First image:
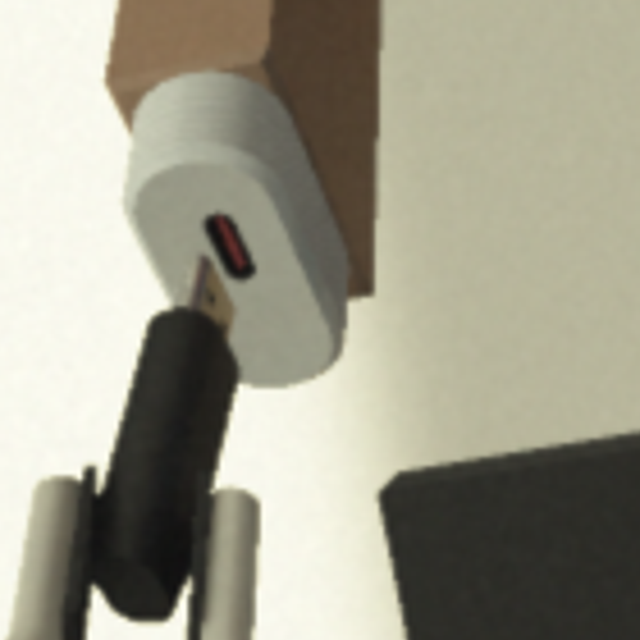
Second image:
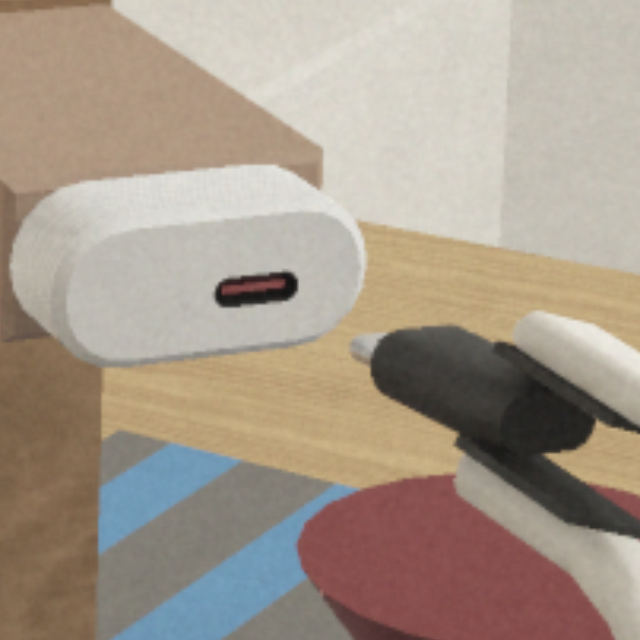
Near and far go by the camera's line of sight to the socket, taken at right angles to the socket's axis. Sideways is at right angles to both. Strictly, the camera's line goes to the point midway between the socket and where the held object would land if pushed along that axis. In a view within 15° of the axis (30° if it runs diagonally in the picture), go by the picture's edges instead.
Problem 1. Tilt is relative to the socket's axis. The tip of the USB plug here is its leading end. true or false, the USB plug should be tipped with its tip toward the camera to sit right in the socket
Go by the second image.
true
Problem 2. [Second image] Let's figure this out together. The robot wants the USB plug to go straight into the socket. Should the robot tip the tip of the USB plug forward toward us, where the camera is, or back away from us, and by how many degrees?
Forward toward us, 6 degrees.
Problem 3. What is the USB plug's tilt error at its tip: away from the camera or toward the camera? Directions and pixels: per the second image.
The tip is off by 6° away from the camera.
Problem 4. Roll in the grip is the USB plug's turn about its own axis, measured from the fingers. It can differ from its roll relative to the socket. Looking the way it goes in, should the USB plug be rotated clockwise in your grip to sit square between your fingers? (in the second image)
Yes
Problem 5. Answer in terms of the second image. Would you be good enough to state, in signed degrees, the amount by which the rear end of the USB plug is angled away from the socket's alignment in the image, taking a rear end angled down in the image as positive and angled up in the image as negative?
-5°
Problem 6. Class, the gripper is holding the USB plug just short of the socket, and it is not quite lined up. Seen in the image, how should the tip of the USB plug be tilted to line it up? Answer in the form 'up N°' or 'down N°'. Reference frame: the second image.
up 5°
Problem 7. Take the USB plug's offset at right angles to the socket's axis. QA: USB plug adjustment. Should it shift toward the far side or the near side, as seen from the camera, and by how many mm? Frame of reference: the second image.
Near side, 7.1 mm
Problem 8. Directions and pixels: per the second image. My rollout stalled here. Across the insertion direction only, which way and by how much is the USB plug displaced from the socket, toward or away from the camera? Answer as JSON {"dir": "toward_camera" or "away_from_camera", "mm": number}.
{"dir": "away_from_camera", "mm": 7.1}
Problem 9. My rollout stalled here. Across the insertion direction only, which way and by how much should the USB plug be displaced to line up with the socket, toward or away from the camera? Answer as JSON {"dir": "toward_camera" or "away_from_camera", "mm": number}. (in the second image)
{"dir": "toward_camera", "mm": 7.1}
